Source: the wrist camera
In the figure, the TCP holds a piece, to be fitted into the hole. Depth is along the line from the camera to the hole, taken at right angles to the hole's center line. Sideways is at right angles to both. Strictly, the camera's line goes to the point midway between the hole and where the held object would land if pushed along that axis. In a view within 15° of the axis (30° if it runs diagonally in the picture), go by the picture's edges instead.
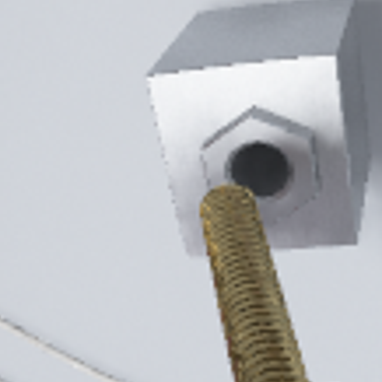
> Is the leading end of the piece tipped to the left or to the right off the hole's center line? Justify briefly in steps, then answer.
Leading end at (227, 206)
30 mm back along its center line: (253, 312)
If it were straight, that would be at (190, 302)
The difference has a component of 63.1 px to the right
At about 6.79 px/mm, that's 63.1 / 6.79 = 9.3 mm
Its tail end leans asin(9.3 / 30) = 18° that way, so its leading end points to the left
Answer: Left

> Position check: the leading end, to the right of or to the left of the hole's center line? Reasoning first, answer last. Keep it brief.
Leading end at (227, 206), hole at (259, 173)
Gap along the axis ≈ 18.2 mm
Pushed straight in, it lands at (245, 162)
Its miss has a component of 16.7 px to the left
Scale that way ≈ 5.28 px/mm
Offset = 16.7 / 5.28 = 3.2 mm
Answer: Left
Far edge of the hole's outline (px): (249, 197)
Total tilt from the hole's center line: 18°
